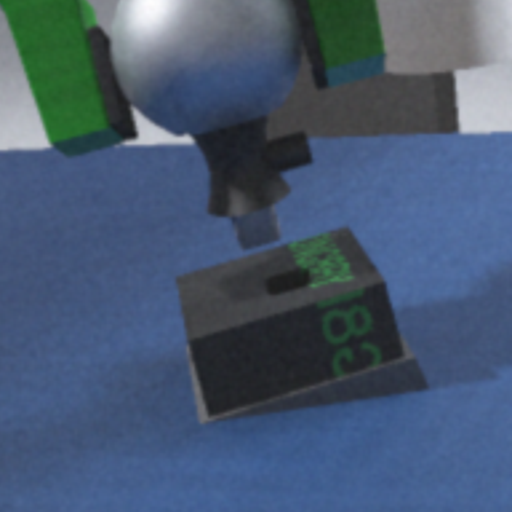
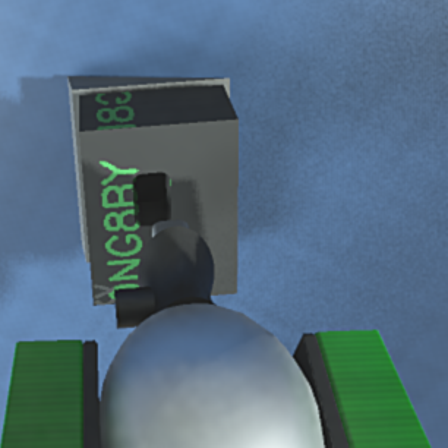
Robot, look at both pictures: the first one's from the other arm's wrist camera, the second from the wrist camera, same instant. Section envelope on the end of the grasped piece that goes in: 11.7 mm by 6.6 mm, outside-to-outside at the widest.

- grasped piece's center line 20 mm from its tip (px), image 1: (225, 113)
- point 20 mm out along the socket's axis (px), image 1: (254, 155)
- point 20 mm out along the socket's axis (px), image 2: (167, 293)
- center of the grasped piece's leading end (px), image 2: (170, 245)
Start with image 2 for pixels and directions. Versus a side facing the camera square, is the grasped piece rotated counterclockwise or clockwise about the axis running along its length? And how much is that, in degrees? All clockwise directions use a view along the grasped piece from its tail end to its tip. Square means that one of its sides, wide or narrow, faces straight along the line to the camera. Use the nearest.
7° clockwise
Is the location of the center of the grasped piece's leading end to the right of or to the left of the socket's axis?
right
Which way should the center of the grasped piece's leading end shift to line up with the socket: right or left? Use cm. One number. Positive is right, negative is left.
-0.19
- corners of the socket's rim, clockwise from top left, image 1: (261, 279), (306, 265), (315, 283), (269, 297)
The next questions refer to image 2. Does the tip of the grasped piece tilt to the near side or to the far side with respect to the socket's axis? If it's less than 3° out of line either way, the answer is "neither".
neither
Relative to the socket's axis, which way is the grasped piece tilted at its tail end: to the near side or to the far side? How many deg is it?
0°
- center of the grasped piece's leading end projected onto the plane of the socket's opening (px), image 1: (270, 279)
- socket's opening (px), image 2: (152, 199)
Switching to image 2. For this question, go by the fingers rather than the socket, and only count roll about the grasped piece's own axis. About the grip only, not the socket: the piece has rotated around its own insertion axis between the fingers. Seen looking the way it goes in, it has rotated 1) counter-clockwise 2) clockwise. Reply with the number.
1
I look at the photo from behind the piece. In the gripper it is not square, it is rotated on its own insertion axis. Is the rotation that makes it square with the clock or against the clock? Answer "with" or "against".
with
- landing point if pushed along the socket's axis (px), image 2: (165, 216)
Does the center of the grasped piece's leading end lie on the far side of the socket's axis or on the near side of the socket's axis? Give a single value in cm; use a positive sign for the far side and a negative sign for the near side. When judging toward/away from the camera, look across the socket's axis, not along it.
+0.45
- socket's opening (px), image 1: (288, 281)
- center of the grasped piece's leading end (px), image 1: (259, 238)
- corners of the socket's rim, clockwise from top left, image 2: (131, 174), (170, 171), (171, 224), (134, 227)
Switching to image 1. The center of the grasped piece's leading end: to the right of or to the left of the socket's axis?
left
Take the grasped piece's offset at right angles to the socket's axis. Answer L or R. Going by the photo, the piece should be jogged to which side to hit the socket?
R
